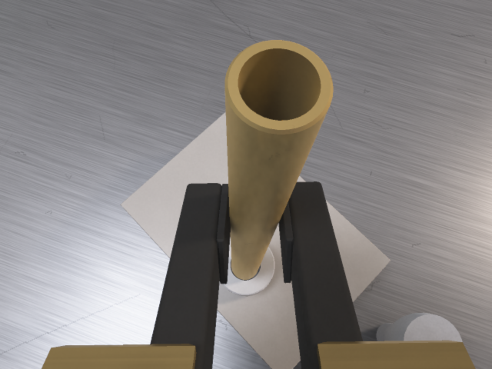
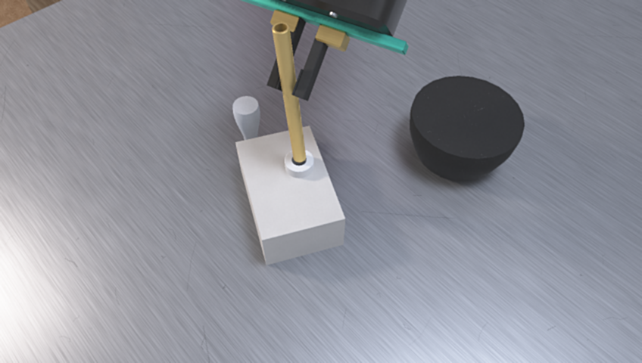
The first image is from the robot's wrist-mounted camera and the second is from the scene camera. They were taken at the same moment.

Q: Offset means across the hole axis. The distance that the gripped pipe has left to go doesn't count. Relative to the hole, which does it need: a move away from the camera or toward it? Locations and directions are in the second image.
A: toward

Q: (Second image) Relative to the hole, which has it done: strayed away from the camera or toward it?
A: away

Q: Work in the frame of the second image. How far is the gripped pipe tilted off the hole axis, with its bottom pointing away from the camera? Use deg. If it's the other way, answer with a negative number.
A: 0

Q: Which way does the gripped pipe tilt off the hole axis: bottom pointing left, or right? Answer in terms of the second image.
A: right

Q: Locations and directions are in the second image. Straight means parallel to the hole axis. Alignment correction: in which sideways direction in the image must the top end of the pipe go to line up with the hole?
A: Right
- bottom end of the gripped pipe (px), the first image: [245, 266]
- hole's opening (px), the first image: [245, 264]
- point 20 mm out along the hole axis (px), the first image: [243, 258]
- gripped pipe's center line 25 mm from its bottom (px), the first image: [247, 254]
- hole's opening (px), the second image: [299, 159]
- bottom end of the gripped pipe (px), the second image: [299, 156]
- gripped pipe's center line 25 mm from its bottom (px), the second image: [296, 135]
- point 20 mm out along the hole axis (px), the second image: [298, 142]
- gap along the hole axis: 3 mm
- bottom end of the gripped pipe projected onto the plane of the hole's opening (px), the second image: [299, 159]
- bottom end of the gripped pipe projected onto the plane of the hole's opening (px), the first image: [245, 266]
